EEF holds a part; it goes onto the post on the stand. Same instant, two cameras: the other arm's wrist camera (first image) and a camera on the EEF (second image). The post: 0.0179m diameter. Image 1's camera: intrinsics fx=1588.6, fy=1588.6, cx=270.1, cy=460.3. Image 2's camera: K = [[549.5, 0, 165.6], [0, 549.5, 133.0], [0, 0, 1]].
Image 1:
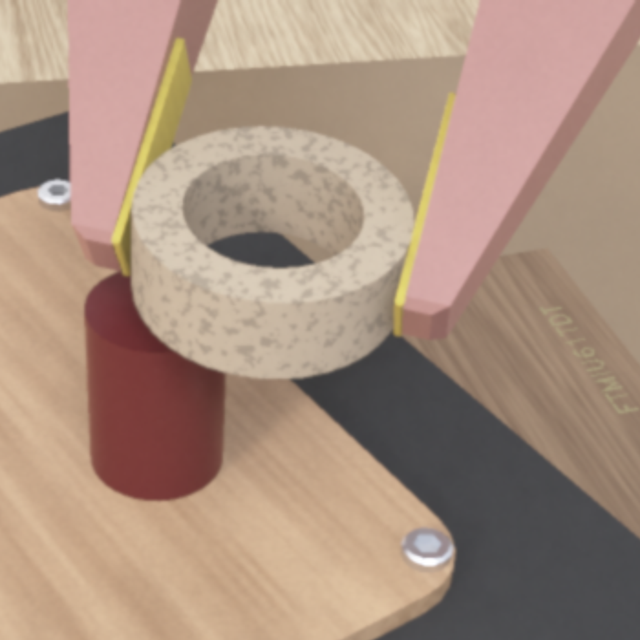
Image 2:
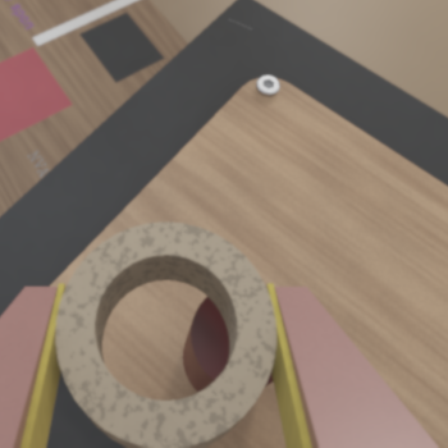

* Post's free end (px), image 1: (156, 307)
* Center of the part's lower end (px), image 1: (267, 286)
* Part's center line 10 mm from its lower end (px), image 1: (272, 221)
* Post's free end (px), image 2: (241, 335)
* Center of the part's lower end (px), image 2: (166, 342)
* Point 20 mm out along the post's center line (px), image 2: (262, 308)
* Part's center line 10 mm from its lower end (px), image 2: (166, 325)
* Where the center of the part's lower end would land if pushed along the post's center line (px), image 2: (165, 347)
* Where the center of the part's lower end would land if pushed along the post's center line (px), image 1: (265, 318)
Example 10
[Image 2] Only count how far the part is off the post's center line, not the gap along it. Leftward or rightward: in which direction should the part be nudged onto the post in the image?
Rightward
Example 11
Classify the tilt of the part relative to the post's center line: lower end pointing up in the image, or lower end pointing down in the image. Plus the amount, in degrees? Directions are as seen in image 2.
Down, 4 deg
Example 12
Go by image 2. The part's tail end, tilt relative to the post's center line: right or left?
Left
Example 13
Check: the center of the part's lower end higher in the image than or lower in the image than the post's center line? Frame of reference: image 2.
Lower
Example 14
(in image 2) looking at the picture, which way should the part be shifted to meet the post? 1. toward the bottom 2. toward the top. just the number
2
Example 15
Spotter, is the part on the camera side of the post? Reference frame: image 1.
Yes
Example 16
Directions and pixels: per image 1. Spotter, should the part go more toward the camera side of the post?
No
